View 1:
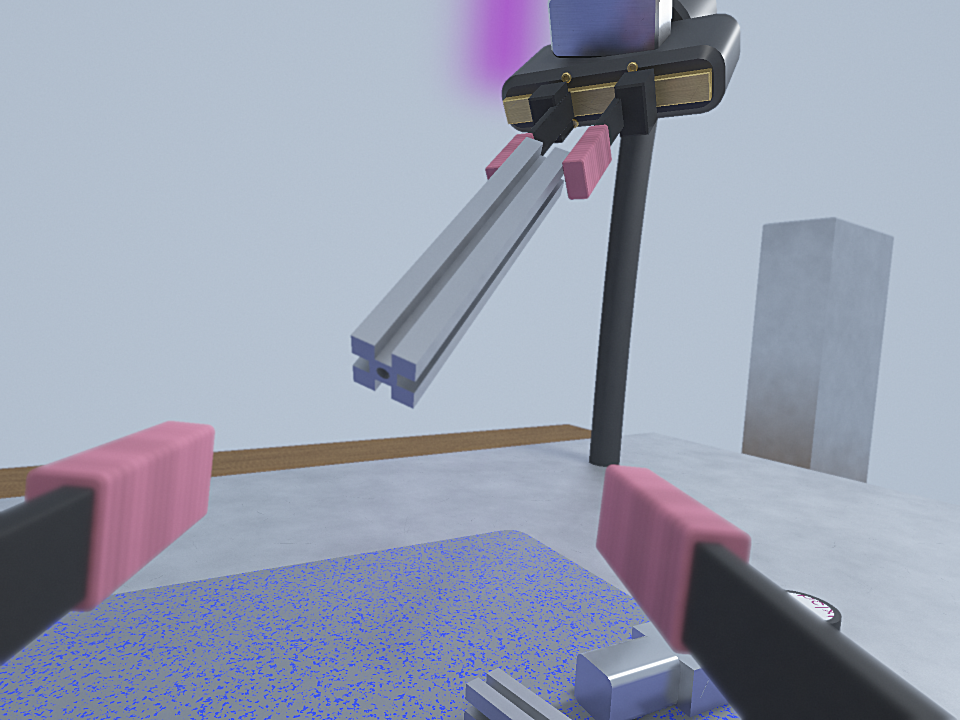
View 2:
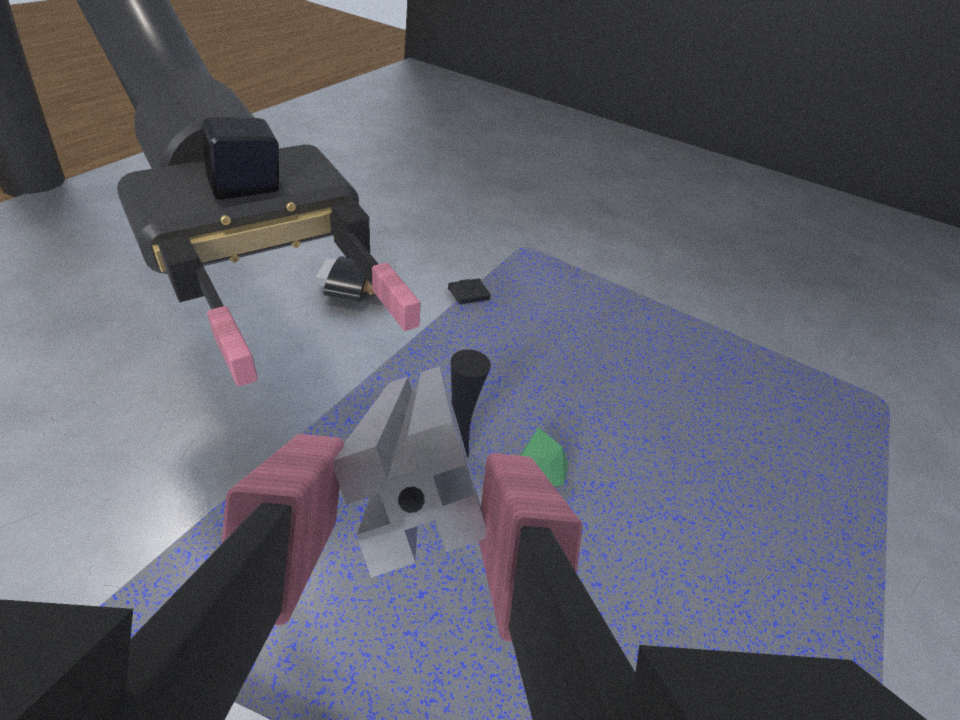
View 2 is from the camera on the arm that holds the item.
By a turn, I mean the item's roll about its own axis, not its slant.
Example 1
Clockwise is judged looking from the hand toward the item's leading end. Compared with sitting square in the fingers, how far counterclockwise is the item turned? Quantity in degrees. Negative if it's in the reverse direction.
24
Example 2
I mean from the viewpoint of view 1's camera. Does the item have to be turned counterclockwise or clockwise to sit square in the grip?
Counterclockwise
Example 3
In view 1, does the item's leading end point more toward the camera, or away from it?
Toward
